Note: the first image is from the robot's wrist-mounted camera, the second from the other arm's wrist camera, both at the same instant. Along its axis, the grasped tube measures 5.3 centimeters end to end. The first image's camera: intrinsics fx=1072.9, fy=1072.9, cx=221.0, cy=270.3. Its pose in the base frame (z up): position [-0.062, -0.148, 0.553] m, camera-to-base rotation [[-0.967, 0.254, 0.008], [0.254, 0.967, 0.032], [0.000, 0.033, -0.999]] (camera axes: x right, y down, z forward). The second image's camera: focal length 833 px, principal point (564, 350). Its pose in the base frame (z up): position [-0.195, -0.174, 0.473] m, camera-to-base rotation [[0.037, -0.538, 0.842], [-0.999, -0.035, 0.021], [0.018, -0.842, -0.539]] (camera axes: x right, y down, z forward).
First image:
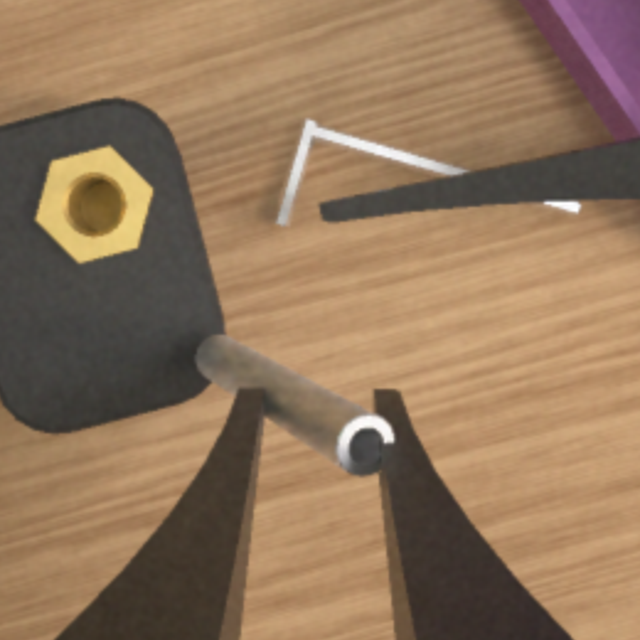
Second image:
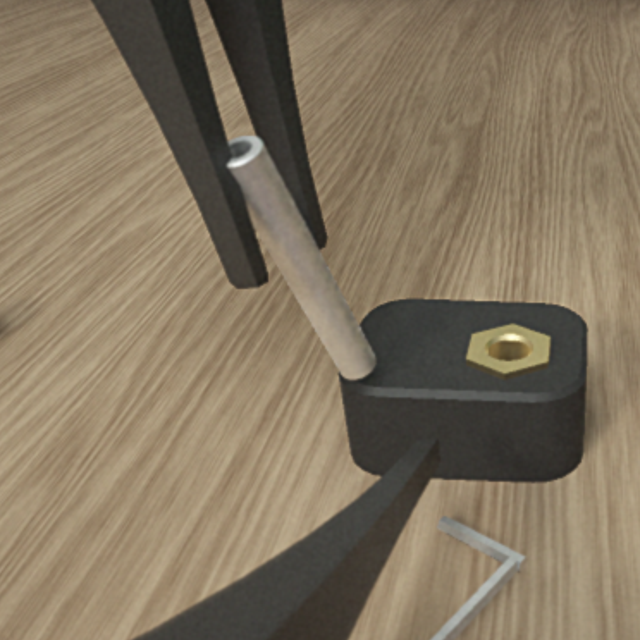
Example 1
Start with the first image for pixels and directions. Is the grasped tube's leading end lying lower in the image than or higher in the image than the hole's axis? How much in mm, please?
24.9 mm lower

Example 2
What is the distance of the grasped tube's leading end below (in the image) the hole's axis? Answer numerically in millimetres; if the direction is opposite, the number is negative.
+24.9

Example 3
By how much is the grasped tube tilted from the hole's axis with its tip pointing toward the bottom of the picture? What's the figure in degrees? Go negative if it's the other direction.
-5

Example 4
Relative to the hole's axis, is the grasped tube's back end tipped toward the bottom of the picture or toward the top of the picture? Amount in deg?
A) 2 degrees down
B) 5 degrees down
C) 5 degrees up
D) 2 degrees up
B

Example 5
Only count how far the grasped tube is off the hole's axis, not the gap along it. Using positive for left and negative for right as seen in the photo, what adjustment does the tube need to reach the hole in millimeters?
+20.5 mm

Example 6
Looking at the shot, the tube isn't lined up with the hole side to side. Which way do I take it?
Left

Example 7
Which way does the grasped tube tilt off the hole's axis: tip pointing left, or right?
left

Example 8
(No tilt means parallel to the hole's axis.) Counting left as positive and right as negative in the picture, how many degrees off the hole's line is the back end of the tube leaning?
-19°
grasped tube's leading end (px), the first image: (218, 357)
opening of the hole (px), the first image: (94, 204)
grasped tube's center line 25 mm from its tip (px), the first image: (275, 392)
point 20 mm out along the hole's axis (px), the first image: (78, 200)
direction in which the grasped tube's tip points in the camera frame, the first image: [-0.33, -0.12, 0.94]
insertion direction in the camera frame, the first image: [0.00, -0.03, 1.00]
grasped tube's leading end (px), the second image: (358, 364)
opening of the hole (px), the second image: (509, 347)
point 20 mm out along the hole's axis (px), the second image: (507, 264)
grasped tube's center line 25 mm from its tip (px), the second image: (309, 277)
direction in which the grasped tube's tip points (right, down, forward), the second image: [0.16, 0.64, 0.75]
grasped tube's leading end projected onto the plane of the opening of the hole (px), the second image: (359, 377)
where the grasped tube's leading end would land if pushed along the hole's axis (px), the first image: (218, 355)

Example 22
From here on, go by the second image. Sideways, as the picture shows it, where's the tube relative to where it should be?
Too far left

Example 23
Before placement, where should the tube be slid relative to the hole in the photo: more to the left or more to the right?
It should be slid more to the right.
